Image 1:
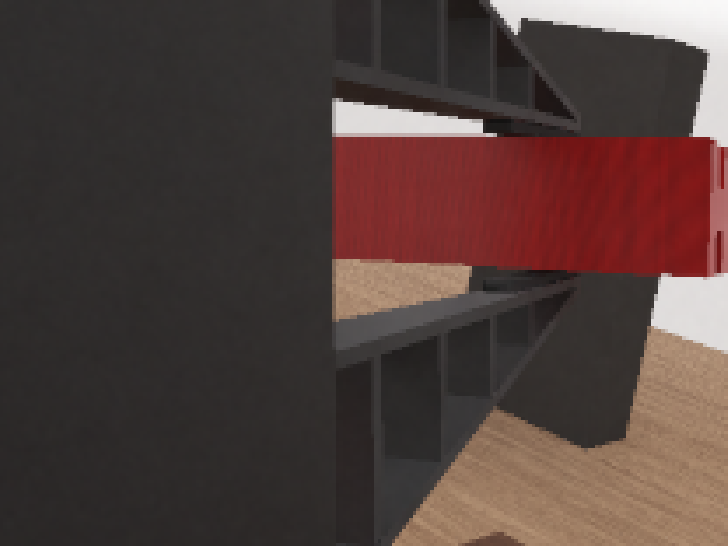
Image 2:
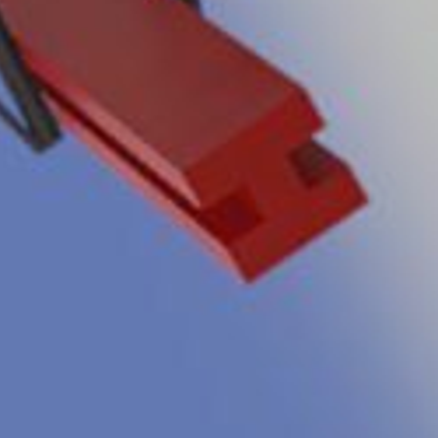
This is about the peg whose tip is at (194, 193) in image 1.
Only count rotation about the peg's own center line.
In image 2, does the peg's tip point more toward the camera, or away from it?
toward
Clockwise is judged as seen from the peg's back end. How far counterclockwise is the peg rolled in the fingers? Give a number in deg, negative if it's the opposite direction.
-2.9
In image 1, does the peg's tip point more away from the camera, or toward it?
away
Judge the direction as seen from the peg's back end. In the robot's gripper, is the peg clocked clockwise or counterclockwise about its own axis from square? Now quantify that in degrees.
2.9° clockwise
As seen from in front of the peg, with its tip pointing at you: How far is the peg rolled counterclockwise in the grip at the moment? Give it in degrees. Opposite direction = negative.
2.9
